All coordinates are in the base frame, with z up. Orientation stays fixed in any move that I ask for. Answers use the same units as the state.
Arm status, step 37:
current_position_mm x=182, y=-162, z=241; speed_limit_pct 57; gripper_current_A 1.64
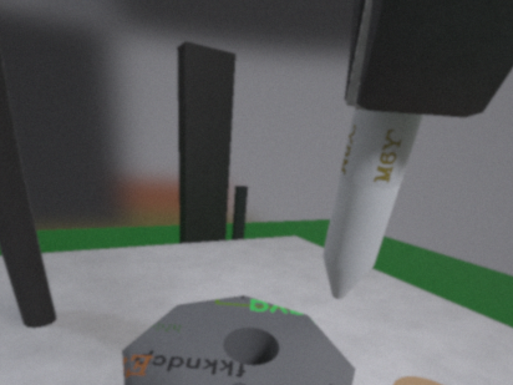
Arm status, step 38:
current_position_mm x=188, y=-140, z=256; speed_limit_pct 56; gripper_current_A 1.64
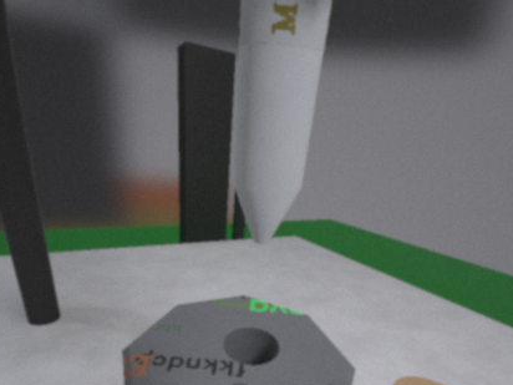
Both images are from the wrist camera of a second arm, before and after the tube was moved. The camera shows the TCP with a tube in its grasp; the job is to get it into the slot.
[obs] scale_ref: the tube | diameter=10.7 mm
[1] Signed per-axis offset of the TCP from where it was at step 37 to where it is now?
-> x=6, y=22, z=15
